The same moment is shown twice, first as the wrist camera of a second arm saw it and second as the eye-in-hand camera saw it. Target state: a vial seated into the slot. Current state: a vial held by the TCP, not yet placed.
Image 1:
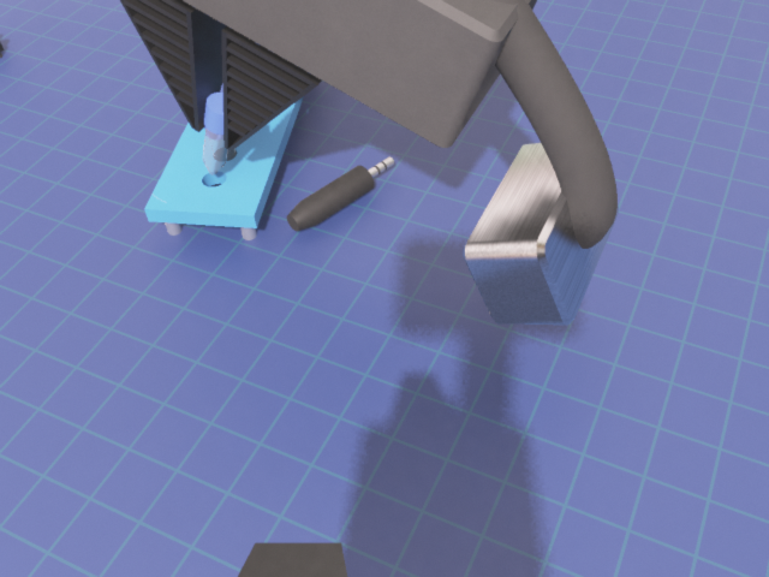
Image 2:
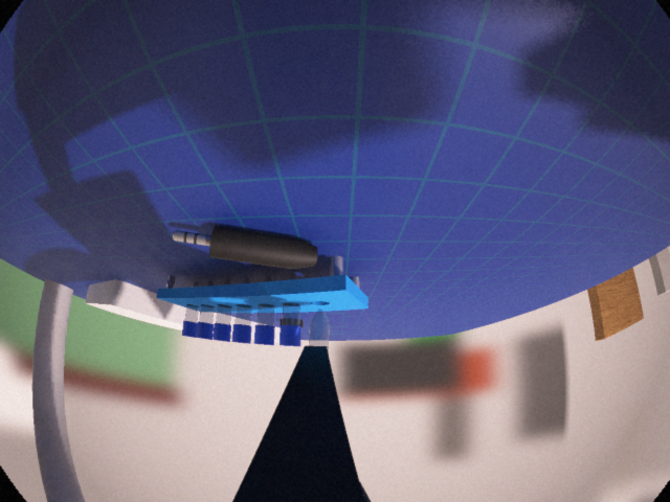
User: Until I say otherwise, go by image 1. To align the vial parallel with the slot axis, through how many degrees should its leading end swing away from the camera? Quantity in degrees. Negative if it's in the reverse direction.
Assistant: -14
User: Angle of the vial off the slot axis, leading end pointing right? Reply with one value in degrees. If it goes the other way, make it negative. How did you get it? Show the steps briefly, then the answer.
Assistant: Leading end at (212, 173)
30 mm back along its center line: (220, 112)
If it were straight, that would be at (193, 101)
The difference has a component of 23.2 px right
At about 3.12 px/mm, that's 23.2 / 3.12 = 7.4 mm
Its tail end leans asin(7.4 / 30) = 14° that way, so its leading end points left
Answer: -14
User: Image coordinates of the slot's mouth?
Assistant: (214, 179)
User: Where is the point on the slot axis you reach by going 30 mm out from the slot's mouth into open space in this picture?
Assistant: (195, 108)
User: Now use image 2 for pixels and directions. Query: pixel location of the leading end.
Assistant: (320, 310)
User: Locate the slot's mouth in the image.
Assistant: (319, 303)
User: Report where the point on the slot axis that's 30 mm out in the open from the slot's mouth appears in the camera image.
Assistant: (319, 371)
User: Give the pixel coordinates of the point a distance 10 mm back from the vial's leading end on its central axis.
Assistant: (319, 330)
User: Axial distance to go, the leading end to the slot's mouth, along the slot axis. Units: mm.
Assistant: 3.0 mm
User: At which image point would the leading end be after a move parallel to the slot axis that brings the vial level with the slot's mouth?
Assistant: (320, 303)
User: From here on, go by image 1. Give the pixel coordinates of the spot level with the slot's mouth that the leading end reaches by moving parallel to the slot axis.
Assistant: (214, 179)
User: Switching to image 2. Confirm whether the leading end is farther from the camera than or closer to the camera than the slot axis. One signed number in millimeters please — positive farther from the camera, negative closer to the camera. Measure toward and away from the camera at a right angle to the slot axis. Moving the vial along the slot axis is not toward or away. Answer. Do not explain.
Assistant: -0.2
